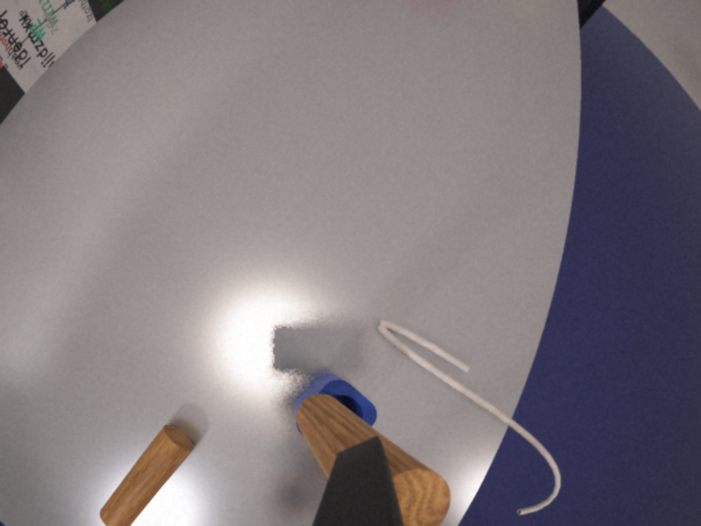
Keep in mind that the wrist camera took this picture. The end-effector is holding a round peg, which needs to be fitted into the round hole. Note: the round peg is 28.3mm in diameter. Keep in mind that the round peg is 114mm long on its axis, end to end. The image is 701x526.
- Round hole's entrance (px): [340, 417]
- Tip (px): [320, 416]
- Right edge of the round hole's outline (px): [362, 416]
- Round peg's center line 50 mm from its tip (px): [344, 444]
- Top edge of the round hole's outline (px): [339, 394]
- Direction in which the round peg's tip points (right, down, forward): [-0.30, 0.17, 0.94]
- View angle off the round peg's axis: 20°

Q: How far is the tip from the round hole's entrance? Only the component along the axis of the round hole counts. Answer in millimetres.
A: Can't tell exactly from nearly end-on: about 0 to 23 mm. A look from the side would settle it.
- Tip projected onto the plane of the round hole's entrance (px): [317, 410]
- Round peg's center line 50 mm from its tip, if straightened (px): [331, 439]

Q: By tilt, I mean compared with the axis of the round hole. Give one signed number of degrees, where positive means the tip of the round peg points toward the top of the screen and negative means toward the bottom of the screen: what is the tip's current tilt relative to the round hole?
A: 3

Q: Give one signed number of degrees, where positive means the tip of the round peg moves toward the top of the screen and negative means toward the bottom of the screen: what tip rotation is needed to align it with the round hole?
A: -3

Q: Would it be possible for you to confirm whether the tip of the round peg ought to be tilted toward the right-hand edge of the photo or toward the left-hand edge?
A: It ought to be tilted toward the right-hand edge.

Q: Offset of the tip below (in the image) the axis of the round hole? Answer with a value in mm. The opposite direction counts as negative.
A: -4.6

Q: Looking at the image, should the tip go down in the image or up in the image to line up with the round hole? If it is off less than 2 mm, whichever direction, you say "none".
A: Down
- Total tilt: 8°
